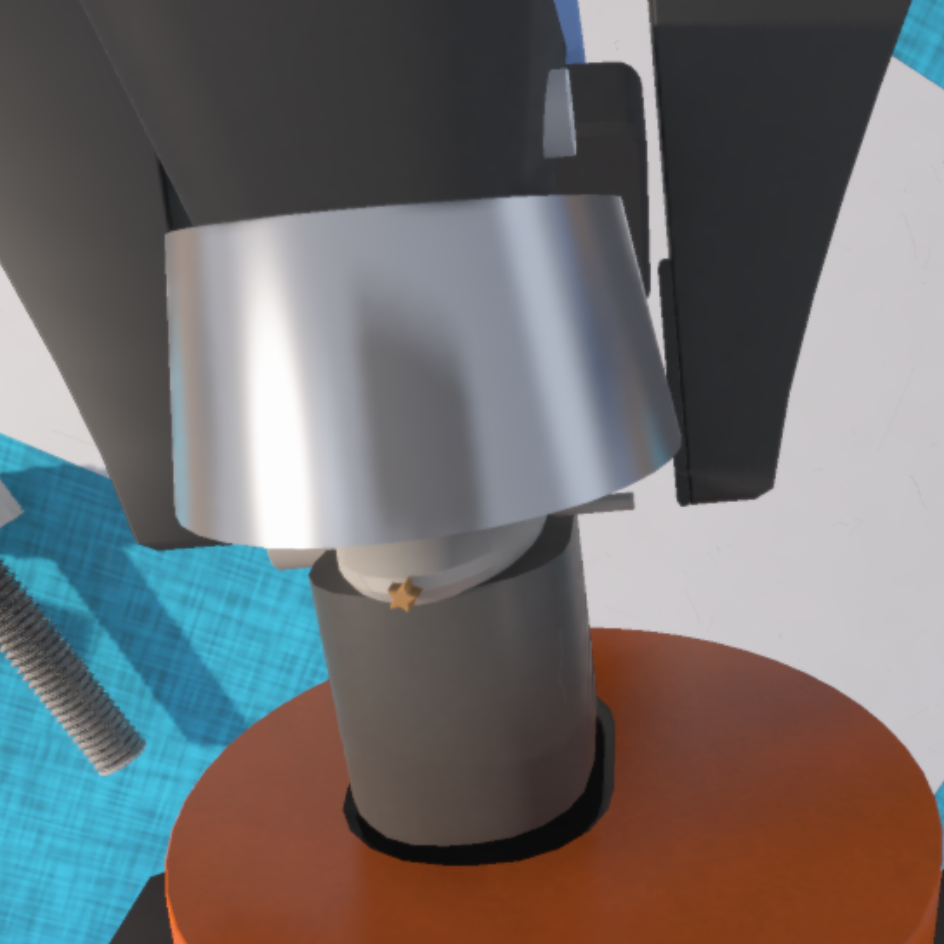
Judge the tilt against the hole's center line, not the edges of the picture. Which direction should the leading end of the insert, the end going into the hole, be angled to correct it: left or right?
left
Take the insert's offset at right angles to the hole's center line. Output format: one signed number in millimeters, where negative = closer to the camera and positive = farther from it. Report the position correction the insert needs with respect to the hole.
2.1
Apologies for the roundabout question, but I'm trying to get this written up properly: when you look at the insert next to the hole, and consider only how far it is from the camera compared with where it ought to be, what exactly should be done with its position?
Move it farther from the camera
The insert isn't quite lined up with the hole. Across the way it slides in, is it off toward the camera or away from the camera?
toward
